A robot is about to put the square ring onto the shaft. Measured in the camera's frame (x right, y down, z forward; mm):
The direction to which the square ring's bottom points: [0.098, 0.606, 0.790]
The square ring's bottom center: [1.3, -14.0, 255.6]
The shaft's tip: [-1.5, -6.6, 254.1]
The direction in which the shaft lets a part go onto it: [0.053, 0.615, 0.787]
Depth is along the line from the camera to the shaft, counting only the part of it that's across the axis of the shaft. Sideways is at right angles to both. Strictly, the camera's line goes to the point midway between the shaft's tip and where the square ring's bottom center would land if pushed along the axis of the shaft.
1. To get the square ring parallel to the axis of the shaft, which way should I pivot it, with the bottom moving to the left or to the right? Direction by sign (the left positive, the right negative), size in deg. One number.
2.6

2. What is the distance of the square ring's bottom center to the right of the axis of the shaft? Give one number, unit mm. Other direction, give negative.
3.4

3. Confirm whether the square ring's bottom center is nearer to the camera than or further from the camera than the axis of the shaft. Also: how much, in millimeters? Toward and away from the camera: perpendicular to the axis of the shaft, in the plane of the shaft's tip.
6.5 mm further
